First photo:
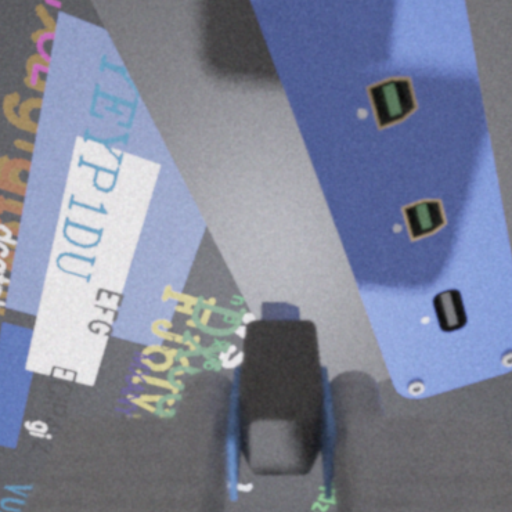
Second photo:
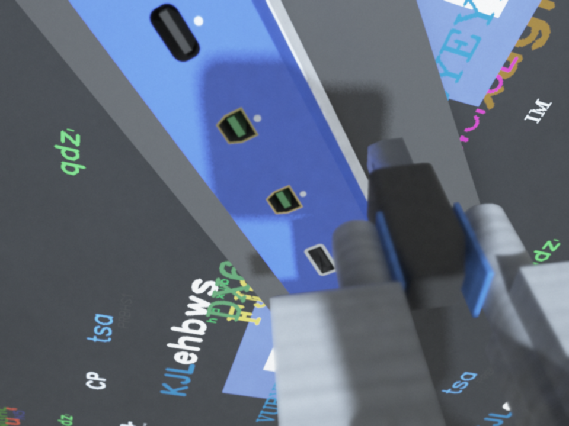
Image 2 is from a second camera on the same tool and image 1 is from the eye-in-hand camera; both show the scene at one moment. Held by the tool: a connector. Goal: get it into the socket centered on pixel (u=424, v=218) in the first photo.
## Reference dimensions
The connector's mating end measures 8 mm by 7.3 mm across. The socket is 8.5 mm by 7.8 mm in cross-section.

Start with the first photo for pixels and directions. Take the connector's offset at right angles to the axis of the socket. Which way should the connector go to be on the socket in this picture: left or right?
right
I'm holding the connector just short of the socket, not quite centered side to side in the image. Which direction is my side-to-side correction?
Rightward.
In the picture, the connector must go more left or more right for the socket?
More right
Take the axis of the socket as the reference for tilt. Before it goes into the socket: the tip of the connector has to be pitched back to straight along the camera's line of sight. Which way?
Toward the lens
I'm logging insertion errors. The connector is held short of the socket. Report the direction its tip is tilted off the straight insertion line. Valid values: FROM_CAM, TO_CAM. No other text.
FROM_CAM
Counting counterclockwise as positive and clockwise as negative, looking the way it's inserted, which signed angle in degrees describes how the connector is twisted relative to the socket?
-21°
